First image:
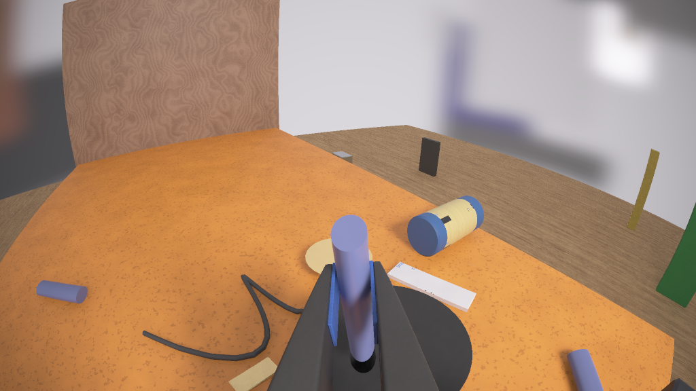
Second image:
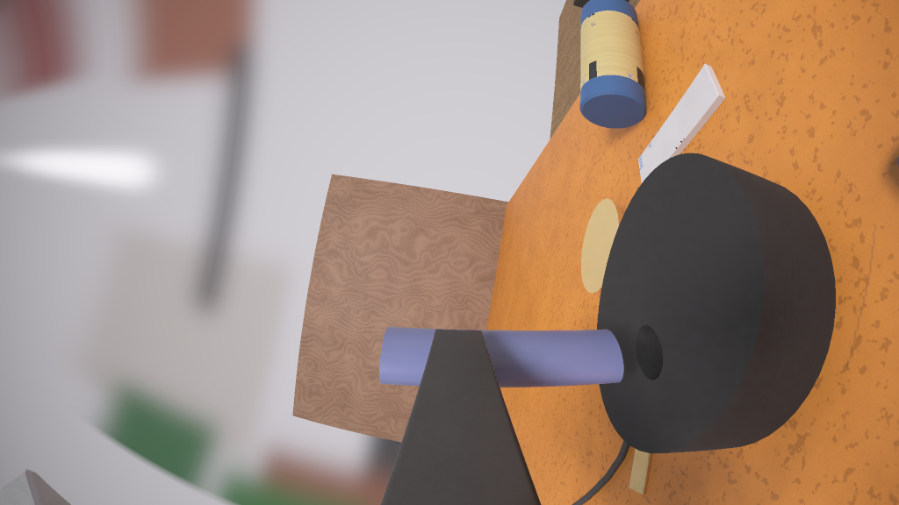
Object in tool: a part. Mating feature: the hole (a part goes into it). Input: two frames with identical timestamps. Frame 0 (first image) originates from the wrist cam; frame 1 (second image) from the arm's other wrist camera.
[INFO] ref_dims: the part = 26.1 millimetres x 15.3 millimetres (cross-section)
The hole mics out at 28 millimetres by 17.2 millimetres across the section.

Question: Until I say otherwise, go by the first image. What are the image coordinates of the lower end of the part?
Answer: (361, 343)
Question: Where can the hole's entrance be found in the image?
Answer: (362, 355)
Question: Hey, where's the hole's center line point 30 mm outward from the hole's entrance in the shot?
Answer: (365, 328)
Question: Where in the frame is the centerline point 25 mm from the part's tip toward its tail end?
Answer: (359, 320)
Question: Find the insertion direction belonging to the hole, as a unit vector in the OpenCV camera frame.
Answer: [-0.03, 0.91, 0.41]
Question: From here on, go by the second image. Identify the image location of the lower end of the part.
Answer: (611, 355)
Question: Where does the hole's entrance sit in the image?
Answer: (648, 351)
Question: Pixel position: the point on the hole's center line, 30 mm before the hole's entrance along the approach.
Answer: (583, 344)
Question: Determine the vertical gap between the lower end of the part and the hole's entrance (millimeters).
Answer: 18
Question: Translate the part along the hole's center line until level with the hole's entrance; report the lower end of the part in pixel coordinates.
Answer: (648, 358)
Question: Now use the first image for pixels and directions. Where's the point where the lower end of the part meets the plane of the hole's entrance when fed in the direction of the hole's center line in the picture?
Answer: (360, 358)
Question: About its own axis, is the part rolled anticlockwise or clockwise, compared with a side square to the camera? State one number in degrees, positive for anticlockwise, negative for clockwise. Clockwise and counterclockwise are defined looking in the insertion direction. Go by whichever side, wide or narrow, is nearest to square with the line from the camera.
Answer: -5
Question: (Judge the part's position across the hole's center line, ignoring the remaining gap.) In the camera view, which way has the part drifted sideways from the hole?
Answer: To the left
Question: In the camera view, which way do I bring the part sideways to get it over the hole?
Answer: To the right
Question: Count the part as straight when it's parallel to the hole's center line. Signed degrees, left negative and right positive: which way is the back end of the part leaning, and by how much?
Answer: -6°
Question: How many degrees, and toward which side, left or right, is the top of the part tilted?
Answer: 6 degrees, left
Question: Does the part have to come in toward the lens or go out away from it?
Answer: out
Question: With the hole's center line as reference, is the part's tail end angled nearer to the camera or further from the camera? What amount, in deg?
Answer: 5 degrees nearer
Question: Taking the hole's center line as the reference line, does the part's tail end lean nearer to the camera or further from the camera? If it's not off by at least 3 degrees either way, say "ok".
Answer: nearer
